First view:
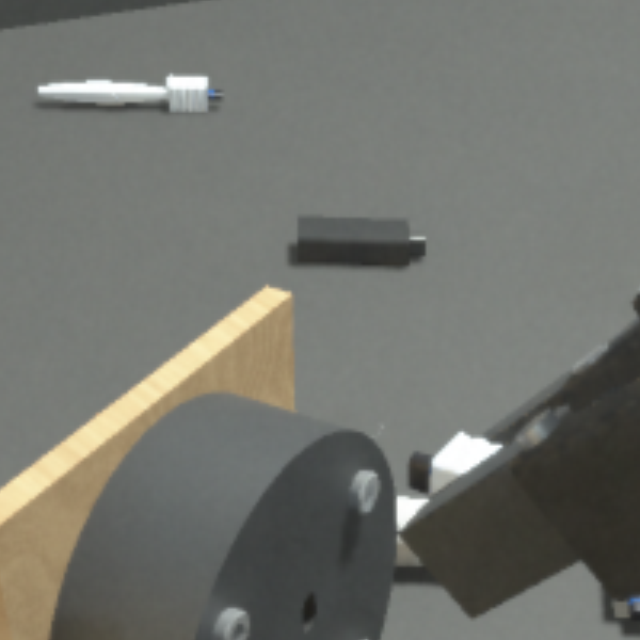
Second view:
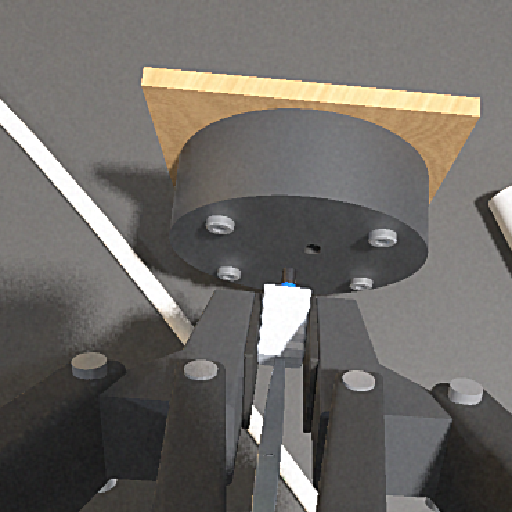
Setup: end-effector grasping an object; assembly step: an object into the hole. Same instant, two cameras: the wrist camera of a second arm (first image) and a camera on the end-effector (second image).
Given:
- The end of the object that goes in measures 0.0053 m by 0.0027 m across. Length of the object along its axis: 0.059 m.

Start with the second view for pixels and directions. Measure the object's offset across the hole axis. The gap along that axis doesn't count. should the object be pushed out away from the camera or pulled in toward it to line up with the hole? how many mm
pushed out away from the camera, 34.8 mm
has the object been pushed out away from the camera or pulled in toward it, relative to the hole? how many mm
pulled in toward the camera, 34.8 mm
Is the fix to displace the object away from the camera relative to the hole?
Yes
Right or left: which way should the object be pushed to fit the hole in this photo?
It should be pushed to the right.
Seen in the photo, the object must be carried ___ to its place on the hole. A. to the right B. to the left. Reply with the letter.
A
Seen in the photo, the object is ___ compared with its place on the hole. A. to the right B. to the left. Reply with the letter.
B
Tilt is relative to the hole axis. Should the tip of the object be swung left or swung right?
It should be swung left.
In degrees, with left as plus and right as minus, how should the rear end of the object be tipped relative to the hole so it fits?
-2°
